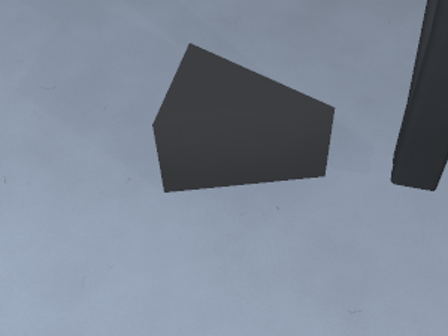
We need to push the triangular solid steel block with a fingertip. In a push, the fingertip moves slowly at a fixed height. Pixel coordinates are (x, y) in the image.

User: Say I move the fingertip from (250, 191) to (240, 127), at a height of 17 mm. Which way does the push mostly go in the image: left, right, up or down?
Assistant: up

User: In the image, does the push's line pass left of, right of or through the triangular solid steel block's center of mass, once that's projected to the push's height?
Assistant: Right of it

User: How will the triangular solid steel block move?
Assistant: It slides, and turns counterclockwise by about 20° (seen from above).
